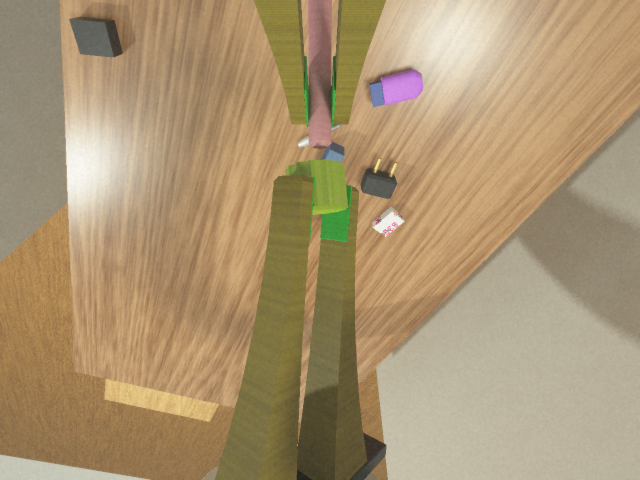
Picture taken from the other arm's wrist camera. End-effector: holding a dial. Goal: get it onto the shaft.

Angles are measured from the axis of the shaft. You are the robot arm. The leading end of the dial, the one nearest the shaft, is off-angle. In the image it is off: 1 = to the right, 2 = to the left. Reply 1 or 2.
2
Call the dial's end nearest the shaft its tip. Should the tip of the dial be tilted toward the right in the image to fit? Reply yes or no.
yes
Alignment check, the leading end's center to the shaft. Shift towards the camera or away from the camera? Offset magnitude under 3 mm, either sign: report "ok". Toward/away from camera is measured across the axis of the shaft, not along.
ok
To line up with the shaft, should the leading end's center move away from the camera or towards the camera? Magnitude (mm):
1.1 mm away
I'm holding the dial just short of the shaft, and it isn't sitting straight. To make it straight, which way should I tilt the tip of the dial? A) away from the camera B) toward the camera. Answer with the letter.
B
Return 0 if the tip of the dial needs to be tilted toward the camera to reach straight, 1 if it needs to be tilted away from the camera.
0
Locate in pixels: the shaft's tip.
x=320, y=147
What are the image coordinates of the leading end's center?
x=314, y=168
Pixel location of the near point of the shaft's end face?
x=320, y=145
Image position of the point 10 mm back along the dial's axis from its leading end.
x=317, y=199
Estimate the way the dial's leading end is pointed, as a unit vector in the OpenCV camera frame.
[-0.08, -1.00, 0.06]
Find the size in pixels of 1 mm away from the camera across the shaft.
0.7
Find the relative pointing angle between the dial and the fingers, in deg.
12
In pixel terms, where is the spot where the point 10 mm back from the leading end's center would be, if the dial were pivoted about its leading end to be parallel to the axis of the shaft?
x=314, y=199
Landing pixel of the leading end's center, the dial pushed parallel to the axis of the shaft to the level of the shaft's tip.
x=314, y=146
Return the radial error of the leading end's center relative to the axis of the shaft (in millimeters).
2.0
